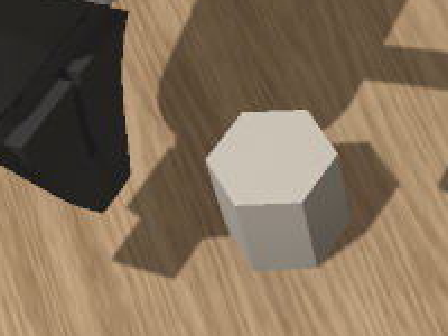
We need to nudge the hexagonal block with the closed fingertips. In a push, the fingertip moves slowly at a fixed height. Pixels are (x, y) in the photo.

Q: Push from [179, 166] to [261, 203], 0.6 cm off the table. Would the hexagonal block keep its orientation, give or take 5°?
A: Yes.
